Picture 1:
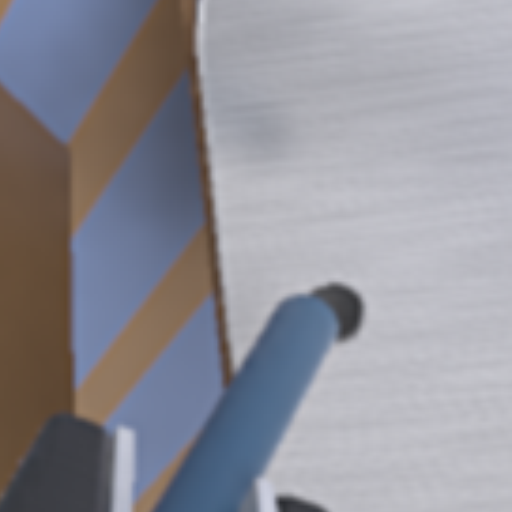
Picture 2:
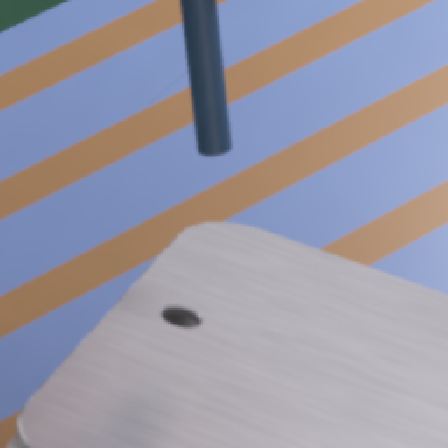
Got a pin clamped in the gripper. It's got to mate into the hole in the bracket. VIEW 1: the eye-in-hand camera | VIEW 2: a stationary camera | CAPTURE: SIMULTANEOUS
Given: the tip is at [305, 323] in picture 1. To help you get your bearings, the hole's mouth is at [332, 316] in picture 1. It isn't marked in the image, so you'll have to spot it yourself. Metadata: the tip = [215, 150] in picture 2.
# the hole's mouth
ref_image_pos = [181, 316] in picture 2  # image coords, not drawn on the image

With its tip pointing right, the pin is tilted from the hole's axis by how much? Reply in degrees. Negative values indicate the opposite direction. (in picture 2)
19
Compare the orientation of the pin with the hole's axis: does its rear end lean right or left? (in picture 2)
left
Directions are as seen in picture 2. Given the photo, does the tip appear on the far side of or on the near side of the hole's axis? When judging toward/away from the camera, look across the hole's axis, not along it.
far side
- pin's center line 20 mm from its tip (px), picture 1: [248, 424]
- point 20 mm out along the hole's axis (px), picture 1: [349, 390]
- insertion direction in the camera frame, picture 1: [0.04, -0.46, 0.89]
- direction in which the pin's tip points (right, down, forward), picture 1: [0.36, -0.50, 0.79]
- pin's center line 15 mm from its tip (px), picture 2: [206, 76]
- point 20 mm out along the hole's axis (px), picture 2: [204, 227]
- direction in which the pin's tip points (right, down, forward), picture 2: [0.15, 0.87, 0.47]
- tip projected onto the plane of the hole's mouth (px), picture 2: [181, 283]
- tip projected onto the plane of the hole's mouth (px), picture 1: [286, 219]
